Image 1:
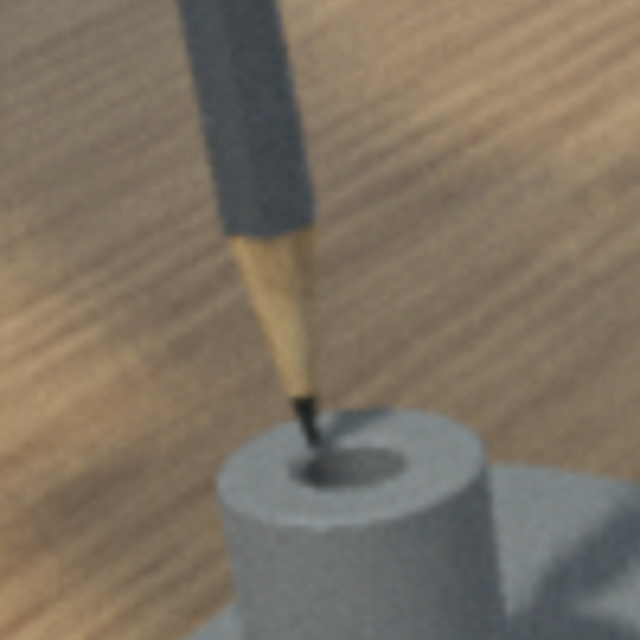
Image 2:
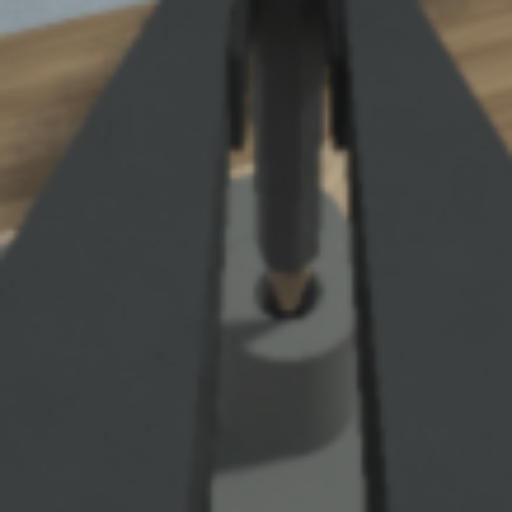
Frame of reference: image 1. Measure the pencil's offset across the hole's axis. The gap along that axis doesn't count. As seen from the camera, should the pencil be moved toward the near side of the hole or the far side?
near
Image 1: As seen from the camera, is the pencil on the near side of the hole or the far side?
far
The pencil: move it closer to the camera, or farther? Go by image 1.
Closer
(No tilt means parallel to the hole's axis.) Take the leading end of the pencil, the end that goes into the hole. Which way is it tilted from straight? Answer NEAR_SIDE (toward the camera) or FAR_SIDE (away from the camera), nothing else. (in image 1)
NEAR_SIDE
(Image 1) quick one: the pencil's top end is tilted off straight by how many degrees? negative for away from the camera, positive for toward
-3°
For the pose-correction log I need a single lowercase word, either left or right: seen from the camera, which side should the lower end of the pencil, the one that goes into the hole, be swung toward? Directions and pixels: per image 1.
left
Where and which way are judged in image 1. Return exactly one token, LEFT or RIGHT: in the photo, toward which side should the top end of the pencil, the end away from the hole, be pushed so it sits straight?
RIGHT
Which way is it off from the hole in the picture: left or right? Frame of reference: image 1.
Left
